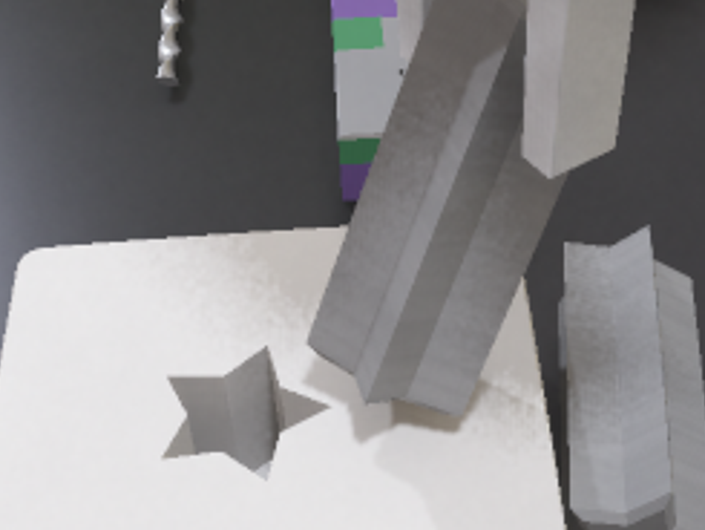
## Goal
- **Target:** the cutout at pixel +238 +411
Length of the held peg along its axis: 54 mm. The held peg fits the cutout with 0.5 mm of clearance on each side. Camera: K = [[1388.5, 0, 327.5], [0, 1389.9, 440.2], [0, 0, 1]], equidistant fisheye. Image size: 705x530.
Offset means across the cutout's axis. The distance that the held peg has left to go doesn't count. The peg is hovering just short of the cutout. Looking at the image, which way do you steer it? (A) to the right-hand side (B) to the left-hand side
B
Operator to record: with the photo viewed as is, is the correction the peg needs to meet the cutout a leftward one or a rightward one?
Leftward
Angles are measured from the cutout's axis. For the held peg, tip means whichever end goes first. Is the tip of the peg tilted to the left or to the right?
The tip is tilted to the left.
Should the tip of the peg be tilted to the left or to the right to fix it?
The tip should be tilted to the right.
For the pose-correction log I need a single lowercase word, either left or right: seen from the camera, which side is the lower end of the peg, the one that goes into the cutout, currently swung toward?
left
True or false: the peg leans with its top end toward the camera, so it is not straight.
False
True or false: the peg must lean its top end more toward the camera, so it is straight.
True
